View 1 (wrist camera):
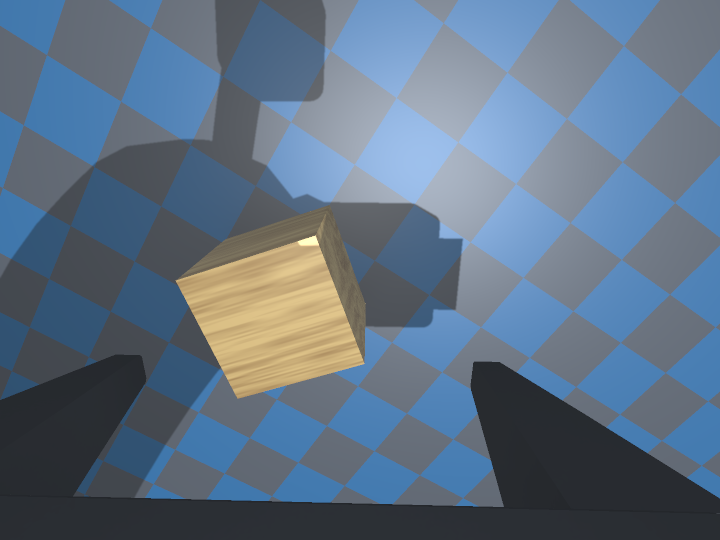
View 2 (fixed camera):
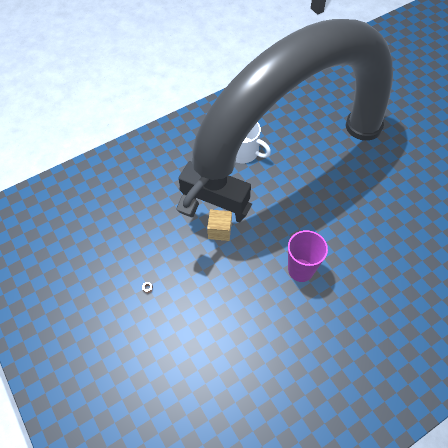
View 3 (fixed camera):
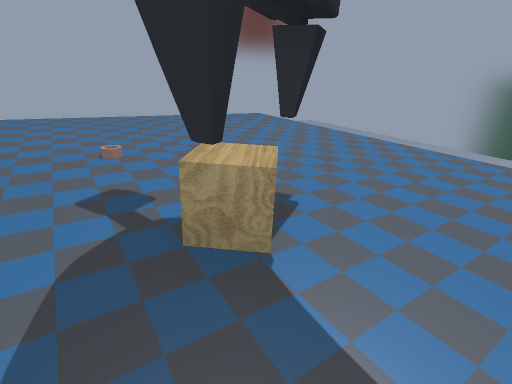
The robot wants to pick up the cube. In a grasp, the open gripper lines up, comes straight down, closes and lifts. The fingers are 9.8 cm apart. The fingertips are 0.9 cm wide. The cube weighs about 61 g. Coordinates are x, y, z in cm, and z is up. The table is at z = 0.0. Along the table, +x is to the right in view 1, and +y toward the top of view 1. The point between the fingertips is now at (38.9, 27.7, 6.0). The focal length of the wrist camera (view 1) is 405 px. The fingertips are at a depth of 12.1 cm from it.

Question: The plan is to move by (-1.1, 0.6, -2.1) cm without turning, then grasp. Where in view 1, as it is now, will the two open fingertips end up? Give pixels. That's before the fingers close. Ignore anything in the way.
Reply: (140, 318) and (426, 323)

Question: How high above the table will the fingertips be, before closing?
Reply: 4.0 cm

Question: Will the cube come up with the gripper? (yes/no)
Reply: yes

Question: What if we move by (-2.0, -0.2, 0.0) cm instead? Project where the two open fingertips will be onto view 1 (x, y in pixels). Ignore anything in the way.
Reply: (80, 372) and (404, 379)
